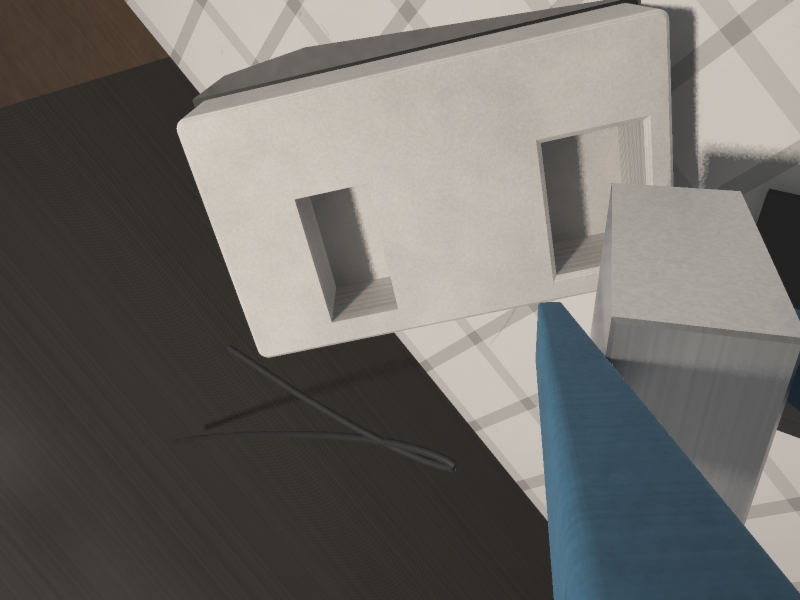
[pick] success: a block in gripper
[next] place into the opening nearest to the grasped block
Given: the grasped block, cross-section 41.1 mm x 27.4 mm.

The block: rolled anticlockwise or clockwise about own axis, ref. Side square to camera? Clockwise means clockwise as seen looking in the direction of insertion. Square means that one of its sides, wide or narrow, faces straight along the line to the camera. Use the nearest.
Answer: Clockwise

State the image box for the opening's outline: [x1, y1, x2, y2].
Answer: [541, 121, 651, 277]

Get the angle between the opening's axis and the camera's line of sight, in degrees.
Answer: 26 deg

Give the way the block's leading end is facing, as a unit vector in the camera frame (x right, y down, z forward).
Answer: [0.27, -0.49, 0.83]

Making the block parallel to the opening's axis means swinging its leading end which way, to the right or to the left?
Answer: Left

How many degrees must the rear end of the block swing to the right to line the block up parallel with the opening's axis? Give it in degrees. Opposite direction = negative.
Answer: 17

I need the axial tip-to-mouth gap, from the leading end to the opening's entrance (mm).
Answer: 42 mm

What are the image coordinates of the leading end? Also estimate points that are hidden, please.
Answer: (659, 266)

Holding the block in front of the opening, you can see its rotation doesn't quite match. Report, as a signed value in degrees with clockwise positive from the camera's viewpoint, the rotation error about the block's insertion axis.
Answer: +11 degrees

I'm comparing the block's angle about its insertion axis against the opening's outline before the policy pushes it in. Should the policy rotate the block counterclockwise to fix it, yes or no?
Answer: Yes.

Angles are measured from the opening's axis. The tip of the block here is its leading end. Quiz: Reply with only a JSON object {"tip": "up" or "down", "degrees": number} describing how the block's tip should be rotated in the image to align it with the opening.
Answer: {"tip": "down", "degrees": 3}

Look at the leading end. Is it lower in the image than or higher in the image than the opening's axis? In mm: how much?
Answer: Lower, 1 mm

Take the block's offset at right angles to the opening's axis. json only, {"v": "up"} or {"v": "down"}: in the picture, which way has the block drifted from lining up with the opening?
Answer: {"v": "down"}

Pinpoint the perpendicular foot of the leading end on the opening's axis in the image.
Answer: (650, 260)

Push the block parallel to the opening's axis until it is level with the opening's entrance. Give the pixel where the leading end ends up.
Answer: (606, 208)

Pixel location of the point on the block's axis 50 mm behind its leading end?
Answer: (675, 390)

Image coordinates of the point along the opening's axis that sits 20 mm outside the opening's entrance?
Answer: (620, 227)
